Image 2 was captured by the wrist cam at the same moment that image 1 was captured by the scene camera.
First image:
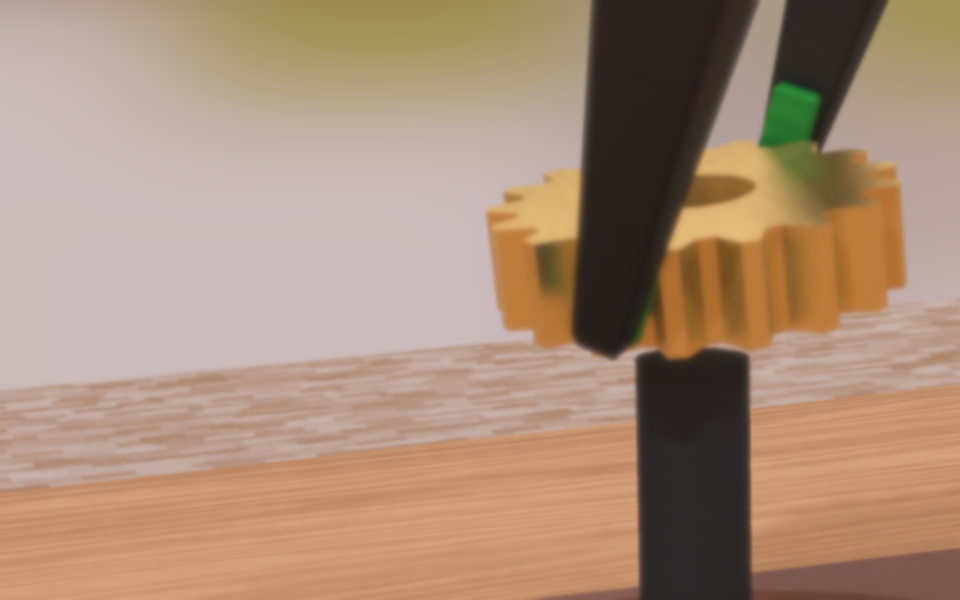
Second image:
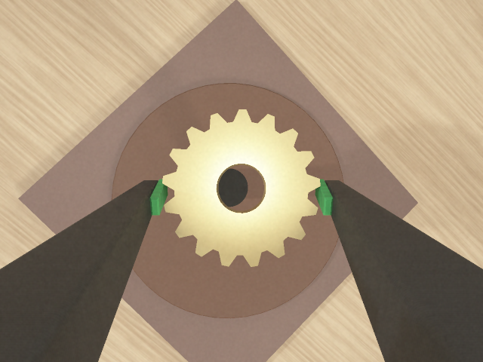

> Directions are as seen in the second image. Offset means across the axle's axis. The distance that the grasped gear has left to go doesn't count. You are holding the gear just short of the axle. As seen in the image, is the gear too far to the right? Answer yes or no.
Yes
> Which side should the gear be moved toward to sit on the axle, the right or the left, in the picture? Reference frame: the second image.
left
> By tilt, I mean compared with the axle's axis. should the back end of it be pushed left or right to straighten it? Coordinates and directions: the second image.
right
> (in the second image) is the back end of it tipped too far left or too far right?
left
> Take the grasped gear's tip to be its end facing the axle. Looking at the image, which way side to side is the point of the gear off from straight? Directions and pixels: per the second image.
Right
